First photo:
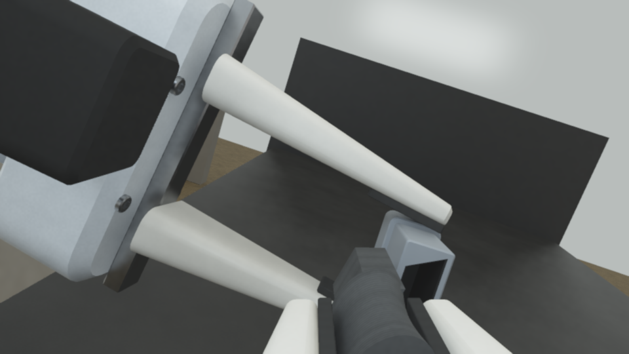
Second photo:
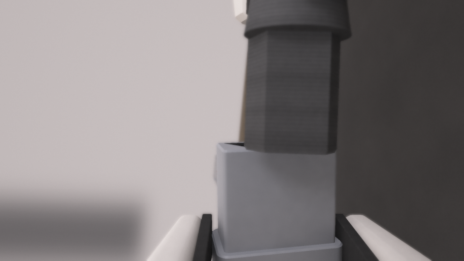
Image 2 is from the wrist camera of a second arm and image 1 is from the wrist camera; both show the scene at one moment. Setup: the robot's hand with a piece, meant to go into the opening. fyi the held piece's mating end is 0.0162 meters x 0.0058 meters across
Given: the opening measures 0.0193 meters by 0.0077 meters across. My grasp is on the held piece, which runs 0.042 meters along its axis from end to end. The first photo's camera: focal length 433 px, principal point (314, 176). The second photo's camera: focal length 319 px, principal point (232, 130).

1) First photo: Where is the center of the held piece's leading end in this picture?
(354, 271)
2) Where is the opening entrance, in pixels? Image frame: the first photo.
(415, 295)
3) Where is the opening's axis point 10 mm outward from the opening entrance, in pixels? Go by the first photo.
(423, 312)
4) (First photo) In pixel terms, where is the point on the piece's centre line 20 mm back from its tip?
(365, 313)
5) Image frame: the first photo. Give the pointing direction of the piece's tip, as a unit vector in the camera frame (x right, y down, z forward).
[0.00, -0.17, 0.99]
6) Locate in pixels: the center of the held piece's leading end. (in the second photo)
(292, 152)
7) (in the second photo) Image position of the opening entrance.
(273, 144)
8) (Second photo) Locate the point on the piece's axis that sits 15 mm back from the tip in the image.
(295, 62)
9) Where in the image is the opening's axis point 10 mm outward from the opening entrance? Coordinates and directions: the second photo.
(273, 97)
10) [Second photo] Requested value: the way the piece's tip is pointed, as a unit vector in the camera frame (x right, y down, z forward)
[-0.03, 1.00, 0.01]
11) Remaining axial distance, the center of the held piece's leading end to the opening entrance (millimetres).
0.7 mm
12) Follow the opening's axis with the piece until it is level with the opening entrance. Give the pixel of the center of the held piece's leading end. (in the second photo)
(292, 156)
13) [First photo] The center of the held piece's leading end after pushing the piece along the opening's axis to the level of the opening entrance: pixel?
(354, 270)
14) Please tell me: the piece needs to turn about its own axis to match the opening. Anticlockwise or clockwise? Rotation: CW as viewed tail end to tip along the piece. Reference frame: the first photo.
anticlockwise
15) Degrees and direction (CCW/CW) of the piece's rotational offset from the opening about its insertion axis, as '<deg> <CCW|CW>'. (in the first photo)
12 CW
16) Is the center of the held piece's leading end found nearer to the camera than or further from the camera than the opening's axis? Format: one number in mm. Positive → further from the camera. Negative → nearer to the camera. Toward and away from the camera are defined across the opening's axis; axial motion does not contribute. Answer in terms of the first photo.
-9.6
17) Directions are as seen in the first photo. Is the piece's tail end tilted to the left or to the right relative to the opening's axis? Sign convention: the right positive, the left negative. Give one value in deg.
2
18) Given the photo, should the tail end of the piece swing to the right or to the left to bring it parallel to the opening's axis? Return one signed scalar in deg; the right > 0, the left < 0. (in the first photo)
-2
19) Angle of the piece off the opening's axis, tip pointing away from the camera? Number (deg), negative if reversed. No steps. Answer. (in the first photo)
-6
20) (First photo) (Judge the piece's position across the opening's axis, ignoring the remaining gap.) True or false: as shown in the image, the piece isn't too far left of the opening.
False
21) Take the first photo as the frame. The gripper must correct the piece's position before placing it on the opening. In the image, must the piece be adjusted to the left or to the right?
To the right
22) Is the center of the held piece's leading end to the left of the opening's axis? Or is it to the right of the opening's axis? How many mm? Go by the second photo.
3.5 mm right
